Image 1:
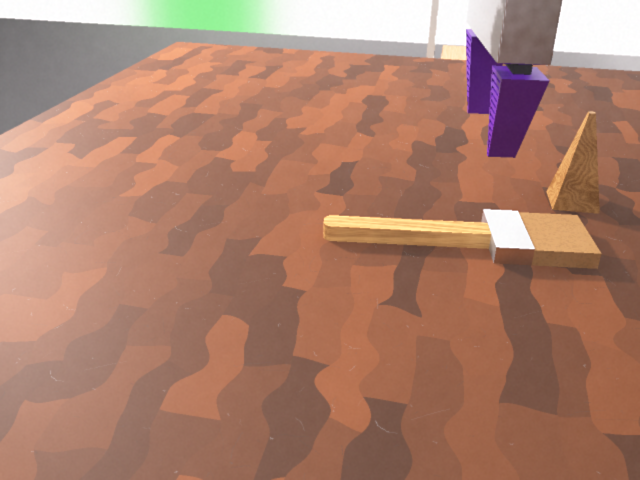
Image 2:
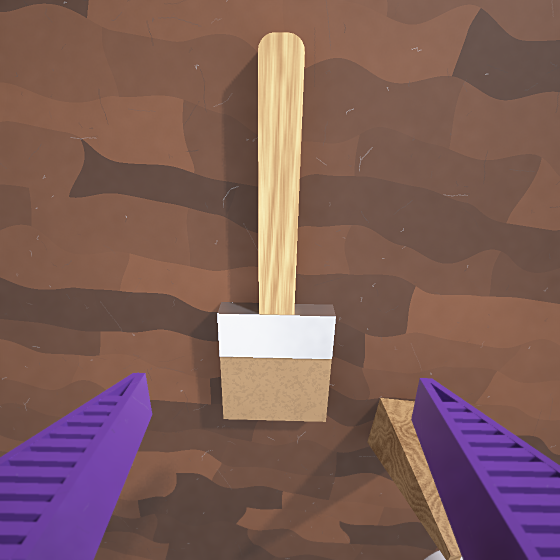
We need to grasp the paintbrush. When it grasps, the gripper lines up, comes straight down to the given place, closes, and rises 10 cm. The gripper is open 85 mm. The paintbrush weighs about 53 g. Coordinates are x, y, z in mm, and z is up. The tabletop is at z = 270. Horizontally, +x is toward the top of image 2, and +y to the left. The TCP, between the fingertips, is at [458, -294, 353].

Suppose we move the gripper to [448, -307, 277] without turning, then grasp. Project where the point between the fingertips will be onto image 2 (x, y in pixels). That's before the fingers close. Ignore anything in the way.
[308, 310]

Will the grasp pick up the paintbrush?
No.

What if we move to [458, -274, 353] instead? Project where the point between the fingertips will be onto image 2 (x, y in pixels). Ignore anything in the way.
[221, 396]

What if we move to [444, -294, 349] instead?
[281, 420]

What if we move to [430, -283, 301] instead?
[259, 367]

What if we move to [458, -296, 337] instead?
[288, 366]

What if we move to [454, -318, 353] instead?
[356, 408]

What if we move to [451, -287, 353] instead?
[261, 413]

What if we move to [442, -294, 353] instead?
[281, 434]
